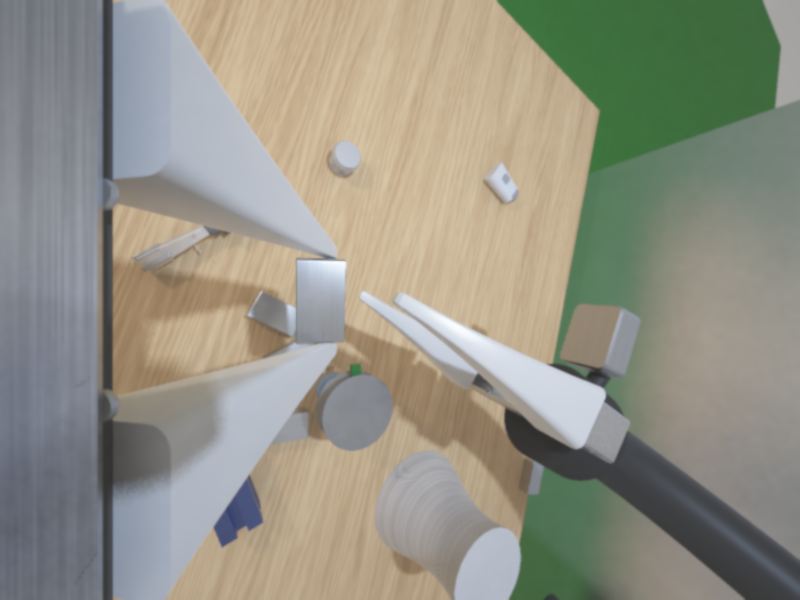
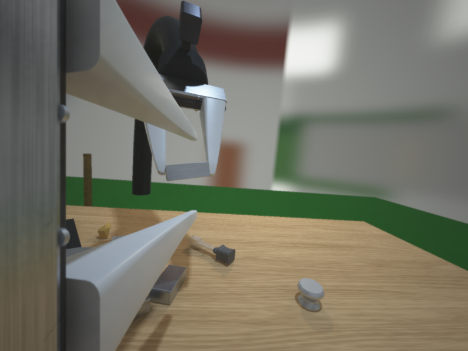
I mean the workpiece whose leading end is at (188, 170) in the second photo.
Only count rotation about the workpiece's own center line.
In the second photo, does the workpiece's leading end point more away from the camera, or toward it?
toward

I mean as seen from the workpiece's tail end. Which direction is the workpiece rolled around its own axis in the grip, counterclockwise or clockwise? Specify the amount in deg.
8 degrees clockwise
